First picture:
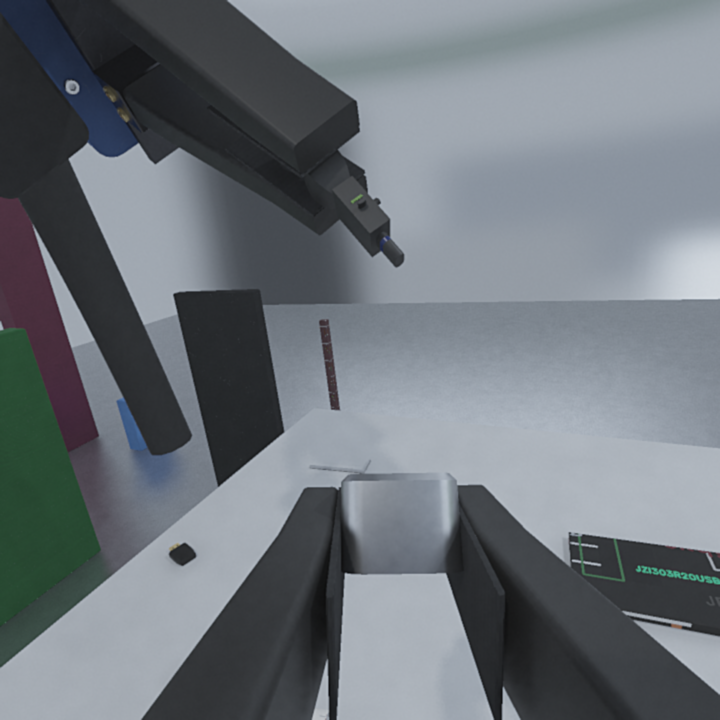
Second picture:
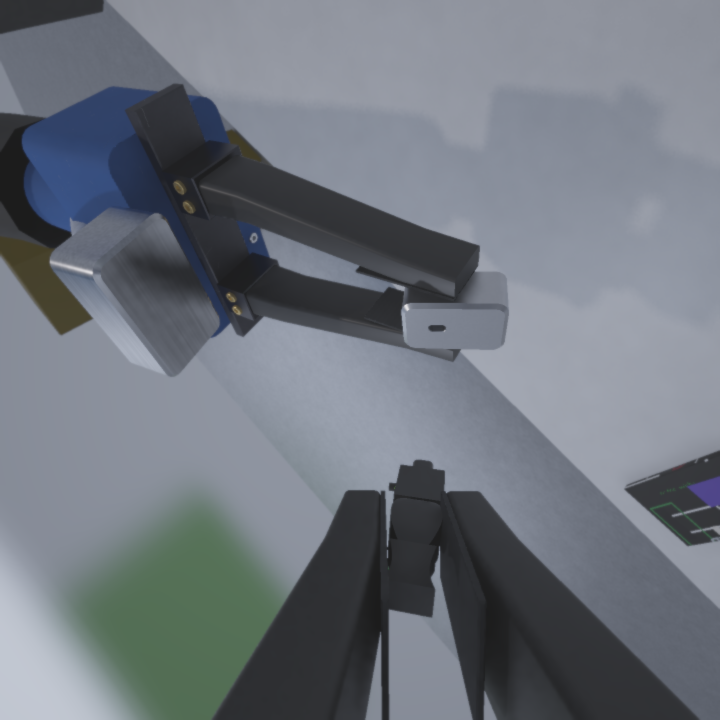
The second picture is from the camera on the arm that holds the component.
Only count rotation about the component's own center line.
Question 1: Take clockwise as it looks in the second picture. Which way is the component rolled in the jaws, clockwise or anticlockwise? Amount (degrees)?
3.8° clockwise
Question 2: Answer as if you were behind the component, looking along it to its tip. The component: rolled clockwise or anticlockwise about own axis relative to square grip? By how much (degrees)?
3.8° clockwise
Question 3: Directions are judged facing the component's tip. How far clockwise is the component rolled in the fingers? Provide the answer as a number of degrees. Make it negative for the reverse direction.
-3.8
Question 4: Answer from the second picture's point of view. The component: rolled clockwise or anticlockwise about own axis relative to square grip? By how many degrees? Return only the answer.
3.8° clockwise
